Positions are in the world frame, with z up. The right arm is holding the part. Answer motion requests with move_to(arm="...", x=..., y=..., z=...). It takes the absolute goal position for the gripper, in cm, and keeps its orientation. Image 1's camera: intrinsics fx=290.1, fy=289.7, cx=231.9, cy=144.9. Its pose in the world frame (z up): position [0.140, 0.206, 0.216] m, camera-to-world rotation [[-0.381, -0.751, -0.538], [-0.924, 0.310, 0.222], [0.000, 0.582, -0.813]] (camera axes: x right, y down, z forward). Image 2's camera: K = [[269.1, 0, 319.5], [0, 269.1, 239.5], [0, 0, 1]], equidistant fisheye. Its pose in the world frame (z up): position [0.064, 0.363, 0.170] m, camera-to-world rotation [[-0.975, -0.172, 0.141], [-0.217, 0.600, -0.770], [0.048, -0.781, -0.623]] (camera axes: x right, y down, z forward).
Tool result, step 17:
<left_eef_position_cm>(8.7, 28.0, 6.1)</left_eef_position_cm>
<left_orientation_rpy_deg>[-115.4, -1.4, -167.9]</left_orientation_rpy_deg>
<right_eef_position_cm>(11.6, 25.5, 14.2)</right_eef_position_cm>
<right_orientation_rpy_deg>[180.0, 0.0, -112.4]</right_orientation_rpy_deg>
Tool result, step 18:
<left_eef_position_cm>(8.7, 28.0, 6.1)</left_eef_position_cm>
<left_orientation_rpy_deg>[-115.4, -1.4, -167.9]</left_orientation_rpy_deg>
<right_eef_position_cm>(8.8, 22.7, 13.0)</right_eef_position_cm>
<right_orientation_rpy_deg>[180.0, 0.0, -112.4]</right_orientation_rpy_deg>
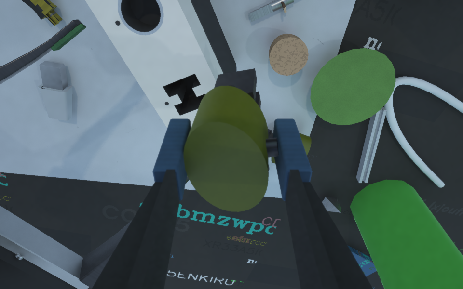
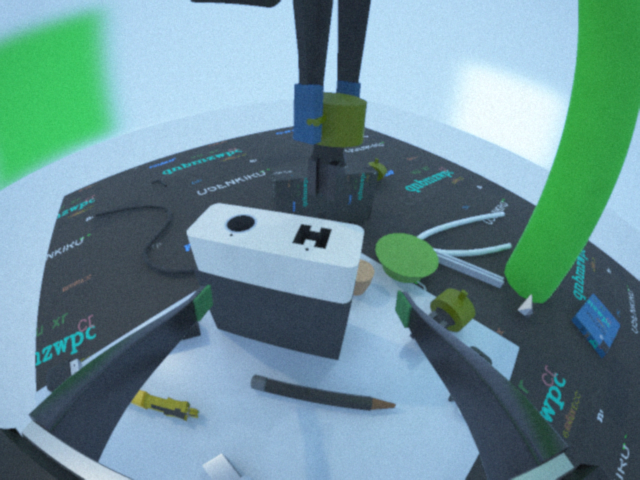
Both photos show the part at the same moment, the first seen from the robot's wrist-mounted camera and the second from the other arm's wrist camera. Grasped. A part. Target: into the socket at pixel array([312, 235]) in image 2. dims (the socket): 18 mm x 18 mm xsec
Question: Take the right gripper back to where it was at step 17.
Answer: move_to(arm="right", x=11.6, y=25.5, z=14.2)
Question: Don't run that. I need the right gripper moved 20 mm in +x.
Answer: move_to(arm="right", x=10.8, y=22.7, z=13.0)
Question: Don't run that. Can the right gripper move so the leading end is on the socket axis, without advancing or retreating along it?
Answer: move_to(arm="right", x=8.9, y=25.5, z=13.0)
